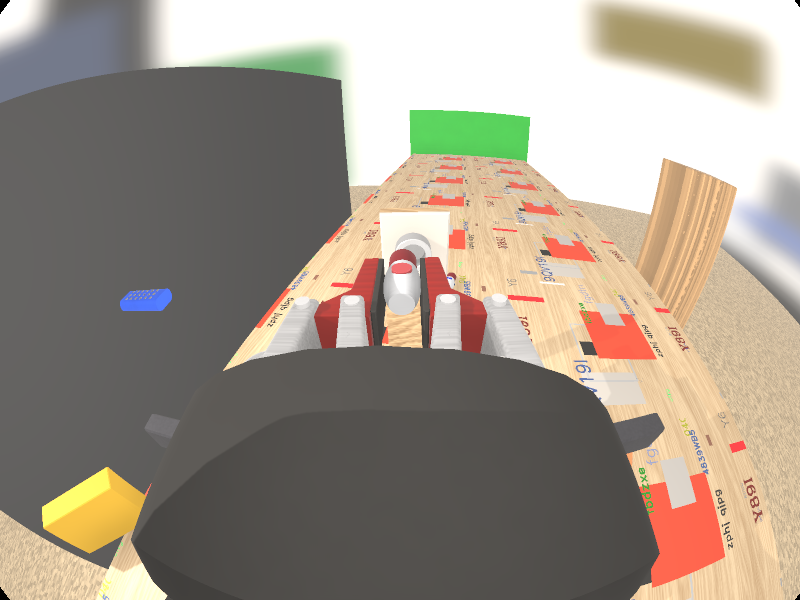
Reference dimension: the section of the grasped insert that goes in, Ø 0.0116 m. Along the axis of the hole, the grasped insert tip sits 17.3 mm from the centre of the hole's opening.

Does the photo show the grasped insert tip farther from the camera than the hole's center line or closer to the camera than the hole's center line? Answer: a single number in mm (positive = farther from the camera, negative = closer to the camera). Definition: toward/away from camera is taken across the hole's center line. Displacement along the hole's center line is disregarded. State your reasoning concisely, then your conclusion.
Leading end at (402, 260), hole at (413, 256)
Gap along the axis ≈ 17.3 mm
Pushed straight in, it lands at (403, 243)
Its miss has a component of 12.6 px closer to the camera
Scale that way ≈ 1.86 px/mm
Offset = 12.6 / 1.86 = 6.8 mm
Final answer: -6.8
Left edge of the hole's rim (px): (400, 256)
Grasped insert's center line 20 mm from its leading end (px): (402, 285)
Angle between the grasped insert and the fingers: 0°
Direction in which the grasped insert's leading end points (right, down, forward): [0.02, -0.57, 0.82]
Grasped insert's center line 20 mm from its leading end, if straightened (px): (402, 285)
